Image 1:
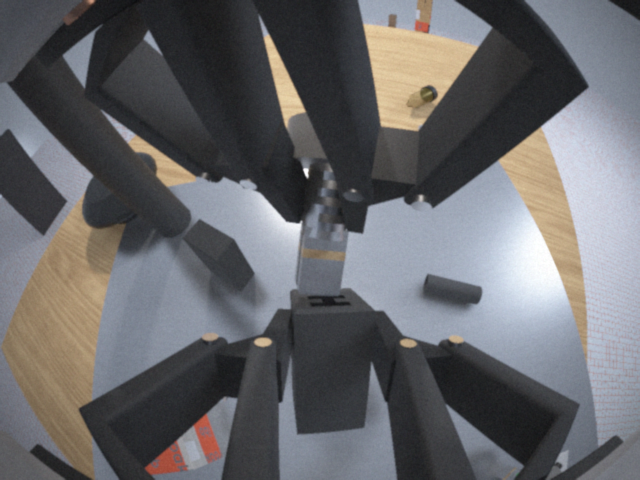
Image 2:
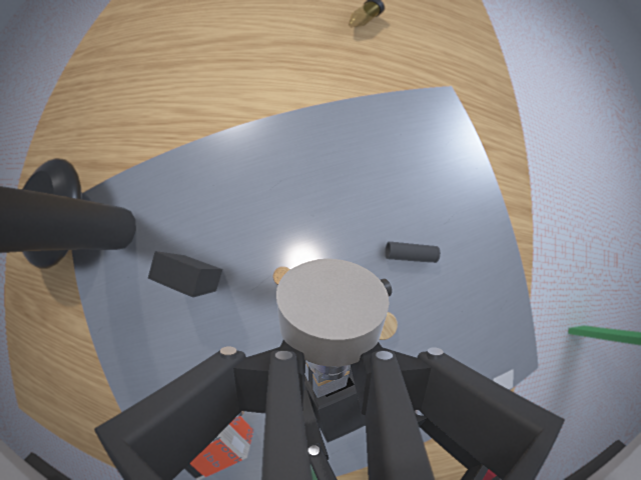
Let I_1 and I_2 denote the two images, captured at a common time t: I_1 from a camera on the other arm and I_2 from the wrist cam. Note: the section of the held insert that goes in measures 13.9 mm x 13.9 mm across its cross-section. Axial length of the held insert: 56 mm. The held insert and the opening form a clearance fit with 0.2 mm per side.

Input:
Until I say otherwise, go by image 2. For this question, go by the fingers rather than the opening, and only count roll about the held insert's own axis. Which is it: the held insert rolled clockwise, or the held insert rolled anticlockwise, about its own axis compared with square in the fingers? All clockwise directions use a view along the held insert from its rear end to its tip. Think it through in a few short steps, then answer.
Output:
Across its tip, its midline runs from (311, 385) to (337, 375)
Square in the fingers, that would run from (310, 380) to (339, 380)
So it's rolled about 25° anticlockwise
=> anticlockwise
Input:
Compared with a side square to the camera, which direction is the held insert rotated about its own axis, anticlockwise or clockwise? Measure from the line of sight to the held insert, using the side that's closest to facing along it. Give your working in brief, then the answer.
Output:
Across its tip, its midline runs from (311, 385) to (337, 375)
Square to the camera, that would run from (310, 379) to (339, 381)
So it's rolled about 31° anticlockwise
=> anticlockwise
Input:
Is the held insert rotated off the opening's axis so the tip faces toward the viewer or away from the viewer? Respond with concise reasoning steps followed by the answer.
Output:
If it were straight, the held insert would be seen about 31° from end-on
It's seen about 28° from end-on
Its rear end leans 31 - 28 = 3° toward the viewer, so its tip points away from the viewer
=> away
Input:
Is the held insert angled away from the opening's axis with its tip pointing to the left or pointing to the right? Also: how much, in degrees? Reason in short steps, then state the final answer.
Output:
Tip at (324, 380)
50 mm back along its center line: (331, 307)
If it were straight, that would be at (311, 302)
The difference has a component of 18.8 px to the right
At about 3.12 px/mm, that's 18.8 / 3.12 = 6.0 mm
Its rear end leans asin(6.0 / 50) = 7° that way, so its tip points to the left
=> left, 7°
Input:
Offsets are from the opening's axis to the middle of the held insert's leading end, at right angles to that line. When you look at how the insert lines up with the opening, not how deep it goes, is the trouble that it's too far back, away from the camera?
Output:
No
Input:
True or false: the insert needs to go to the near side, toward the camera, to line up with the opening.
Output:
False
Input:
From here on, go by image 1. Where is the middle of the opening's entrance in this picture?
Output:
(328, 300)
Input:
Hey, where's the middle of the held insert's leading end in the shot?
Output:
(315, 288)
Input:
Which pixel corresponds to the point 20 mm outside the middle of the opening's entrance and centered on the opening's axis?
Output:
(329, 245)
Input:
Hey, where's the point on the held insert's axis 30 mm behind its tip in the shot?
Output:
(326, 203)
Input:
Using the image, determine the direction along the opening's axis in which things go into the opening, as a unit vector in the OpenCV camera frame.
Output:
[-0.02, 1.00, 0.05]
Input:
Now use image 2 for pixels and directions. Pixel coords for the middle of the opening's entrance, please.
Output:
(334, 379)
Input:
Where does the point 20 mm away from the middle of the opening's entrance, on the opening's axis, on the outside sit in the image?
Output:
(331, 356)
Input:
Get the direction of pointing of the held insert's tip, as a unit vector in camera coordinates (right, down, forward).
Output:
[-0.05, 0.85, 0.53]
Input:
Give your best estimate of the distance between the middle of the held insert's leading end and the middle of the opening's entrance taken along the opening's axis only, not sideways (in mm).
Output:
4.8 mm
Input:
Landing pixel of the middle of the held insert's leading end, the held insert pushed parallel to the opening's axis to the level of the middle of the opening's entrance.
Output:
(325, 385)
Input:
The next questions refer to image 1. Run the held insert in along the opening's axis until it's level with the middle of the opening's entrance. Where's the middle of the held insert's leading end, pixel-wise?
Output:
(315, 301)
